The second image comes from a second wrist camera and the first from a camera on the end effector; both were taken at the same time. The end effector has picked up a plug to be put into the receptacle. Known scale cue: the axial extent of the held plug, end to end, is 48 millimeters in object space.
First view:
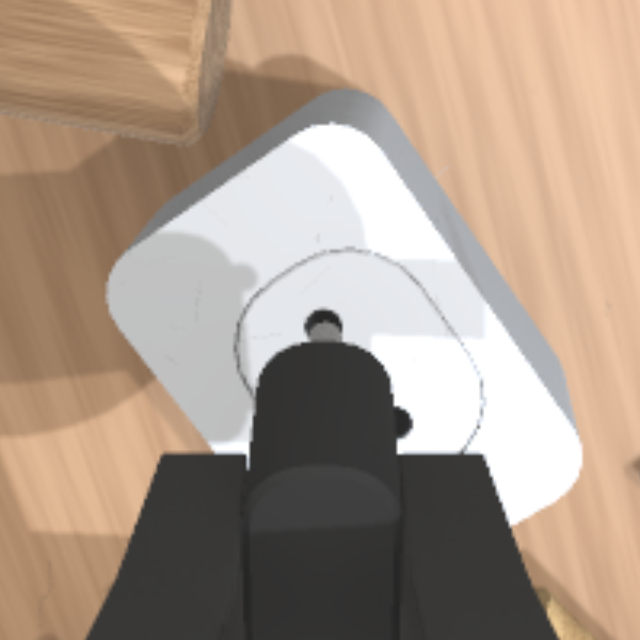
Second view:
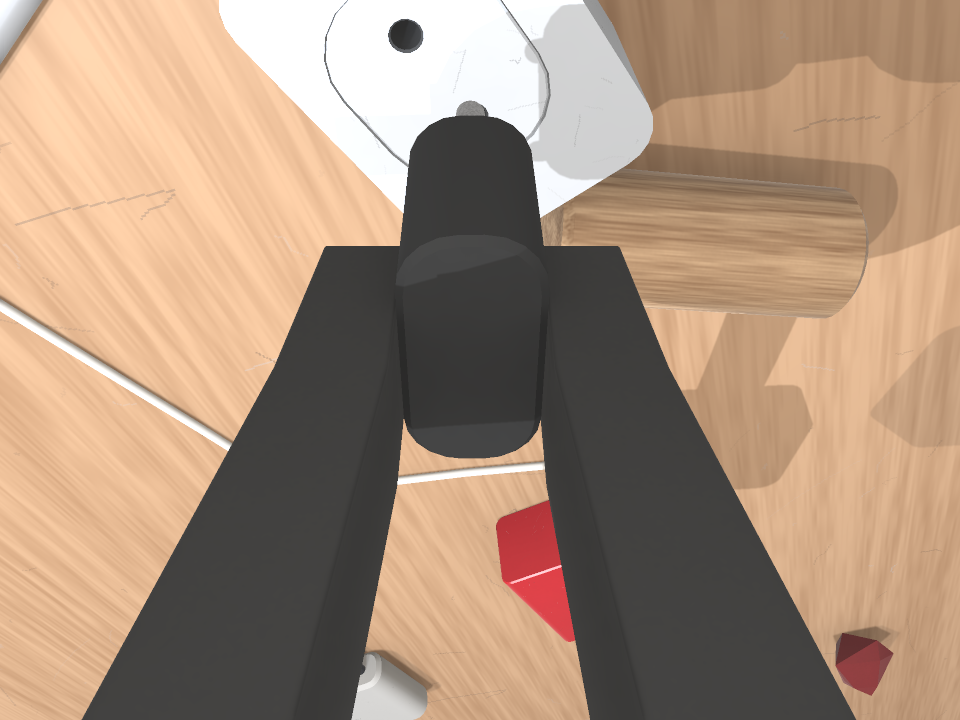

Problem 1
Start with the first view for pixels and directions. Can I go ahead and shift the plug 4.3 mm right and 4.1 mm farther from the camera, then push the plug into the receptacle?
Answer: No. Tilt the plug's tail end 5 deg left and 5 deg closer to the camera, pivoting on its leading end. Twist it 36 deg counterclockwise, as seen from its tail end. Then make that move, and push it straight in.
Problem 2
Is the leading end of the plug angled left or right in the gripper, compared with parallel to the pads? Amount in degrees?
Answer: right, 1 deg
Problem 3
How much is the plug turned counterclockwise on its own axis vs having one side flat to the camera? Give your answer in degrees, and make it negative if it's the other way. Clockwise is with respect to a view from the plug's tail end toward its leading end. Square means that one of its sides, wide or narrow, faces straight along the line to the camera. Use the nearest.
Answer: 1
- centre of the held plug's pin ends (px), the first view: (325, 397)
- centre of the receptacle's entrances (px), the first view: (359, 375)
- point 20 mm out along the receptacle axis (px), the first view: (350, 426)
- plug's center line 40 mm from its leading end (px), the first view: (322, 562)
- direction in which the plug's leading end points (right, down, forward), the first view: [0.01, -0.44, 0.90]
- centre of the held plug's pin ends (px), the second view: (470, 169)
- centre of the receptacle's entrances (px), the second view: (440, 78)
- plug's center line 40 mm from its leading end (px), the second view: (472, 322)
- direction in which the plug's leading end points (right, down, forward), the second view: [-0.01, -0.64, 0.77]
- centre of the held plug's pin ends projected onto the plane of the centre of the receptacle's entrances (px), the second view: (461, 102)
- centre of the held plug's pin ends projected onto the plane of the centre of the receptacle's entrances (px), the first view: (336, 346)
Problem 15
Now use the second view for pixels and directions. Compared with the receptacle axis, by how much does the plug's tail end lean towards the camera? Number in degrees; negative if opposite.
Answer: 6
